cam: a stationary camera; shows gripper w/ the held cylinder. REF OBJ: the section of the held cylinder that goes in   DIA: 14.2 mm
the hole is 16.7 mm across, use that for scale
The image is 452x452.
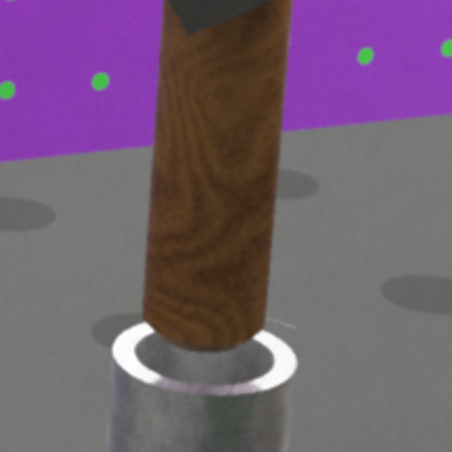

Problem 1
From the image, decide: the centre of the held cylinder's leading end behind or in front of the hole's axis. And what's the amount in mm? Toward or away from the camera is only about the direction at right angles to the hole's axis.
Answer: 5 mm in front

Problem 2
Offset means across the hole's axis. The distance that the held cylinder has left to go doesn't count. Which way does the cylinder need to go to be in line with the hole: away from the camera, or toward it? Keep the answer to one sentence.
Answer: It needs to go away from the camera.

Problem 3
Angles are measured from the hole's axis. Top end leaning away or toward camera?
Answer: toward

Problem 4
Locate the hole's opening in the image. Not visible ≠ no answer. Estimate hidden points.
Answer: [204, 355]

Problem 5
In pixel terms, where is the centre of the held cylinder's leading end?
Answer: [202, 332]

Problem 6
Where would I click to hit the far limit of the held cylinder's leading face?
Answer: [203, 313]

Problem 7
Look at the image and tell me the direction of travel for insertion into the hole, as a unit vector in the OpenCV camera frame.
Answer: [-0.05, 0.94, 0.32]

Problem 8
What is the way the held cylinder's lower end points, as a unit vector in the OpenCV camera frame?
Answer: [-0.04, 0.93, 0.36]

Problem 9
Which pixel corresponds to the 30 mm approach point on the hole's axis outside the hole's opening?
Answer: [223, 114]

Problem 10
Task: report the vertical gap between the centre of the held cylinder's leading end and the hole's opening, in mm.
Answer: 5

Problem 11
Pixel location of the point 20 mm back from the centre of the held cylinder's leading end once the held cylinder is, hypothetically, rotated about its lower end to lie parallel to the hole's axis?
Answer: [214, 170]

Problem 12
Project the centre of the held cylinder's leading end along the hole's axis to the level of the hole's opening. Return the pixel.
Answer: [199, 371]
